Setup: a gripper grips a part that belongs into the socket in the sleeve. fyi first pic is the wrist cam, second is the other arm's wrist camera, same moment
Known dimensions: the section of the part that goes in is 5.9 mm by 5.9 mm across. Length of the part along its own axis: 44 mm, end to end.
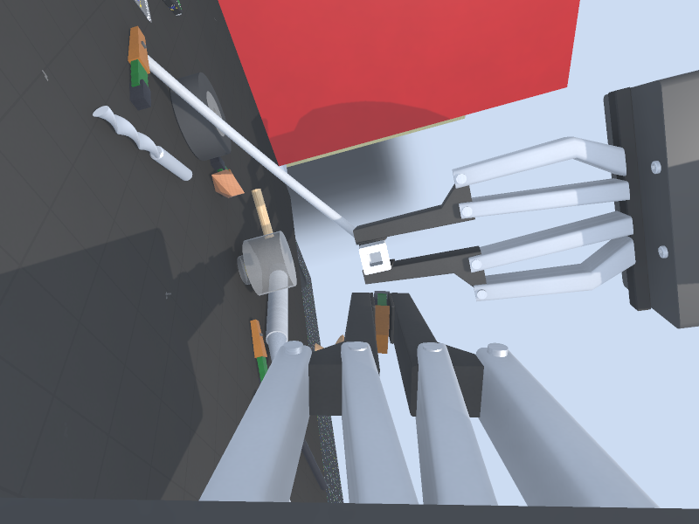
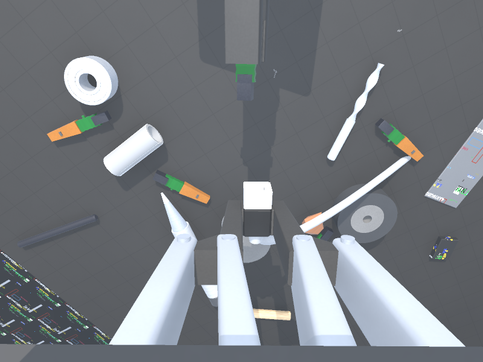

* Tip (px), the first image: (381, 298)
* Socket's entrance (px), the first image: (375, 259)
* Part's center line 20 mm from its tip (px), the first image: (381, 315)
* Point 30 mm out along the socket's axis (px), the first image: (377, 275)
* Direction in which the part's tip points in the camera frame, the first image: [0.08, -0.23, 0.97]
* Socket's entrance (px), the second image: (257, 187)
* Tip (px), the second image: (245, 99)
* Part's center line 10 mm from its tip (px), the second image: (245, 74)
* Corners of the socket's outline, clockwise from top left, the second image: (250, 184), (263, 184), (264, 190), (251, 190)
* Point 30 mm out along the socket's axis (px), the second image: (260, 124)
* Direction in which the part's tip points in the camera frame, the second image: [-0.02, 0.93, 0.36]
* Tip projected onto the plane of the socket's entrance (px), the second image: (243, 187)
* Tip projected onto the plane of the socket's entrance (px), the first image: (378, 272)
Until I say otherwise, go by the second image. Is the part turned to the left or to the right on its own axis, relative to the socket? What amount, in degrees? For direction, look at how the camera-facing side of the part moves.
14° left
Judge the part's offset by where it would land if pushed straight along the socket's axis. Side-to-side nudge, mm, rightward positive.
6.7 mm
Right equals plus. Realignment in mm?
6.7 mm
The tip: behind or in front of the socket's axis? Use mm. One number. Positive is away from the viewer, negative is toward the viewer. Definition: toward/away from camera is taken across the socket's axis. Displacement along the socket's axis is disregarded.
-0.3
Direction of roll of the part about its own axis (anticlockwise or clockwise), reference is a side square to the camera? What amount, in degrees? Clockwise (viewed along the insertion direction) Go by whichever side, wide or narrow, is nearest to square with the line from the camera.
Hard to tell from this view: probably between 24° clockwise and 10° anticlockwise. A closer look or another angle would help.
